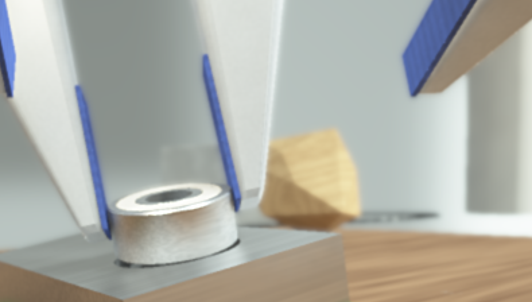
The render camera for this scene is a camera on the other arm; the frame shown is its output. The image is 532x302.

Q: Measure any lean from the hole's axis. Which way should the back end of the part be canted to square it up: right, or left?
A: It should be canted left.
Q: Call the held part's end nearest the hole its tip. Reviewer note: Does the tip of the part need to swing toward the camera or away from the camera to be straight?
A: The tip needs to swing 5.8° toward the camera.
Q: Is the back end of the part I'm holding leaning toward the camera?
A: Yes.
